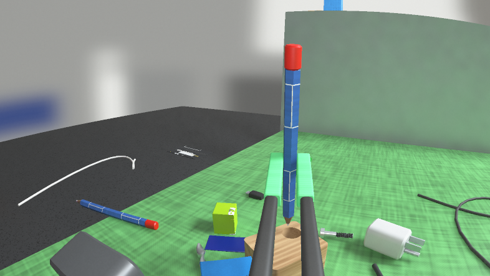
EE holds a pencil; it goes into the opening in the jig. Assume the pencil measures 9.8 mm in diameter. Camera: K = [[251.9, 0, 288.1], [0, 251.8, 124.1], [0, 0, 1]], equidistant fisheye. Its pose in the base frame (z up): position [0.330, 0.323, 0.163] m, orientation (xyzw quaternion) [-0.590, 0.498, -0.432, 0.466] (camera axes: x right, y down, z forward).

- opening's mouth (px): (291, 232)

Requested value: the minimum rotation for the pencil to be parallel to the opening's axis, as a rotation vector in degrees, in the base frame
[-1, 14, 0]
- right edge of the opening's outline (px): (301, 233)

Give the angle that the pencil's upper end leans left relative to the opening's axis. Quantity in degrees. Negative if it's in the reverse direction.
1

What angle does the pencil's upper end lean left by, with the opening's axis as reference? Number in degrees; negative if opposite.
1
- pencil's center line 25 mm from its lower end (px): (288, 203)
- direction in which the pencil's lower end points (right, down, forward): [-0.02, 0.90, 0.43]

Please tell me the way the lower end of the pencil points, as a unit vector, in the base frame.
[0.25, 0.01, -0.97]

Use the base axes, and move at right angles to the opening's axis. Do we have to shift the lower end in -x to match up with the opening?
yes

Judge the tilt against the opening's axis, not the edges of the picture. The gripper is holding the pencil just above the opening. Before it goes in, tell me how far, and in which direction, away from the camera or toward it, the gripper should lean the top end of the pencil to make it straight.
14 degrees, away from the camera

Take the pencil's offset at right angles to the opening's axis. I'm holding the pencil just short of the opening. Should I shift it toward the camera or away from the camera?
I should shift it toward the camera.
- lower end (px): (287, 225)
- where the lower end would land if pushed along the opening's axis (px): (287, 230)
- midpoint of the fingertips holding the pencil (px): (290, 158)

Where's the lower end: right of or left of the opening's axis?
left

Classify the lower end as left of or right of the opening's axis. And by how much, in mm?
3 mm left
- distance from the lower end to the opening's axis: 5 mm
